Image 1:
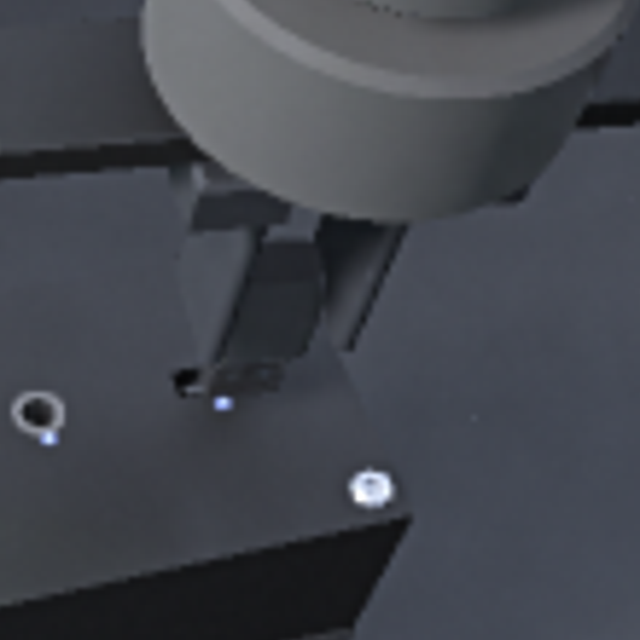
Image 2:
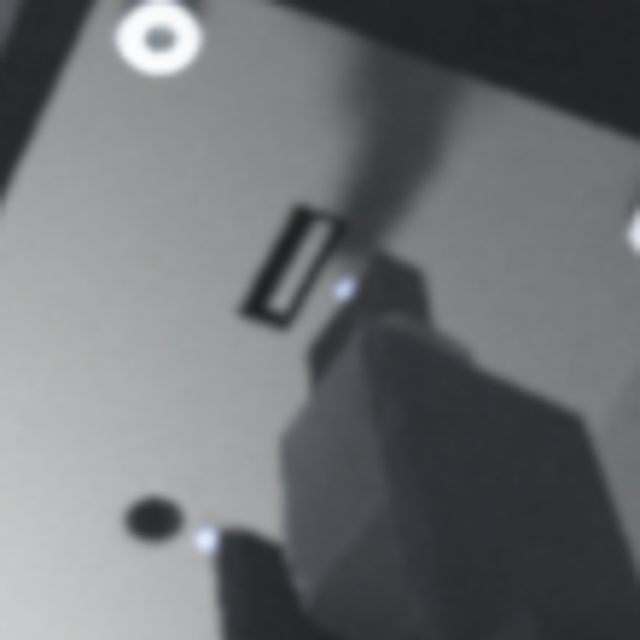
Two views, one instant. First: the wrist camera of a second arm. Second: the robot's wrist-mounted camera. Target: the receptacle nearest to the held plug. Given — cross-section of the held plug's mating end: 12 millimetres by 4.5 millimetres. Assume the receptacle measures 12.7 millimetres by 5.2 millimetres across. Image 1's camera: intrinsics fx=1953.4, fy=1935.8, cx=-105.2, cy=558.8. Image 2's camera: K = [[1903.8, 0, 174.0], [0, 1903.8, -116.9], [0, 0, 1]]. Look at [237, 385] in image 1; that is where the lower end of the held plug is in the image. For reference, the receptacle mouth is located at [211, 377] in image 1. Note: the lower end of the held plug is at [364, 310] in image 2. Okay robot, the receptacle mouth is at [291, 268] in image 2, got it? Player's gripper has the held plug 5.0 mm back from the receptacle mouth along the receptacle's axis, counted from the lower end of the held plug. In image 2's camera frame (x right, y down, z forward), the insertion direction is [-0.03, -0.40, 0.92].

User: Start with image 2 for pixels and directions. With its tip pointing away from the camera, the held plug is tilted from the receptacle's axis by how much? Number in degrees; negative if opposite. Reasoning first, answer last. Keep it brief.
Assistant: If it were straight, the held plug would be seen about 37° from end-on
It's seen about 36° from end-on
Its tail end leans 37 - 36 = 1° closer to the camera, so its tip points farther from the camera
So: 1

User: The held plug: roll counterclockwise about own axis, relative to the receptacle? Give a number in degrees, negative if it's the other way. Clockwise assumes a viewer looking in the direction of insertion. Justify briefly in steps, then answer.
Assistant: Across its tip, its midline runs from [341, 299] to [387, 322]
Matched to the receptacle, that would run from [340, 301] to [388, 319]
So it's rolled about 6° clockwise
So: -6

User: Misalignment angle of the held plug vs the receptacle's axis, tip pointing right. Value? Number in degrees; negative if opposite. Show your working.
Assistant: Tip at [364, 310]
30 mm back along its center line: [397, 570]
If it were straight, that would be at [415, 574]
The difference has a component of 16.4 px left
At about 14.5 px/mm, that's 16.4 / 14.5 = 1.1 mm
Its tail end leans asin(1.1 / 30) = 2° that way, so its tip points right
So: 2

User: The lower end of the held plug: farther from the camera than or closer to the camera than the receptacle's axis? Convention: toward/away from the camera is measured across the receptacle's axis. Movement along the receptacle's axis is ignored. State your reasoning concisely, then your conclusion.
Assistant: Image 2: tip at [364, 310], receptacle at [291, 268]
Image 1: tip at [237, 385], receptacle at [211, 377]
Let g be the gap along the axis, d the offset away from image 2's camera, and s the offset to the right in image 2
s ≈ 5.5 mm
In image 2 it looks 4.2 mm out along the axis: 0.58 g + 0.81 d - 0.02 s = 4.2
In image 1 it looks 0.1 mm out along the axis: 0.61 g - 0.74 d - 0.3 s = 0.1
Solving: g = 5.0 mm, d = 1.7 mm
So: farther

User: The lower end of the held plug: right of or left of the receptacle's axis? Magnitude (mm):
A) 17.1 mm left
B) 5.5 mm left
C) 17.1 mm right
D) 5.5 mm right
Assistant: D

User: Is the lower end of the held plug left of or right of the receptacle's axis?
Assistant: right
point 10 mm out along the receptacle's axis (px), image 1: [223, 341]
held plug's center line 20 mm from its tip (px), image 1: [261, 306]
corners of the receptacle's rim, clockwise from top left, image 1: [169, 372], [241, 358], [252, 383], [180, 397]
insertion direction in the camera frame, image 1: [-0.05, 0.50, 0.86]
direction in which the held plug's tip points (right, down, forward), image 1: [-0.03, 0.53, 0.85]
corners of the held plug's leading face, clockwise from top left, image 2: [380, 246], [426, 270], [349, 372], [303, 350]
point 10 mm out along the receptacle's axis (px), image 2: [302, 341]
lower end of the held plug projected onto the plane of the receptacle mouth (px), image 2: [357, 275]
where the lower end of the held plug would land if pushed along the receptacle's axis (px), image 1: [231, 403]
